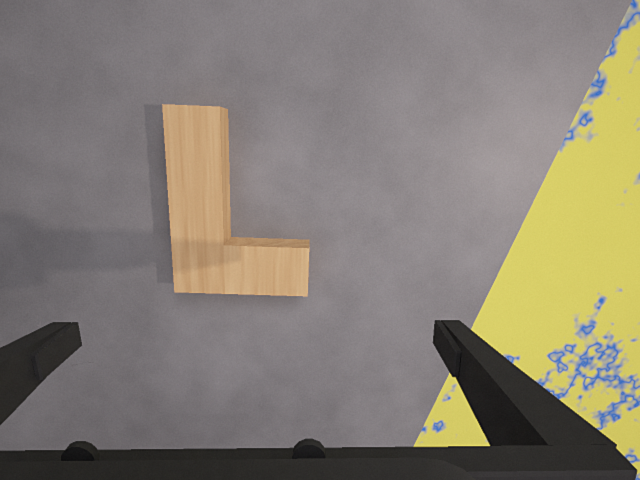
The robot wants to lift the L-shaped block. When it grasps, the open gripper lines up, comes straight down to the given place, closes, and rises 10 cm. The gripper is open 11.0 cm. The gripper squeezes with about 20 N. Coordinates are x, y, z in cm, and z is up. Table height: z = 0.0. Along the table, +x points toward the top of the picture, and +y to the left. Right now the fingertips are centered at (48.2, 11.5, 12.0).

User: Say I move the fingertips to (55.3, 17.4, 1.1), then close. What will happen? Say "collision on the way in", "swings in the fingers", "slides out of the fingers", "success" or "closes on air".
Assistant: success
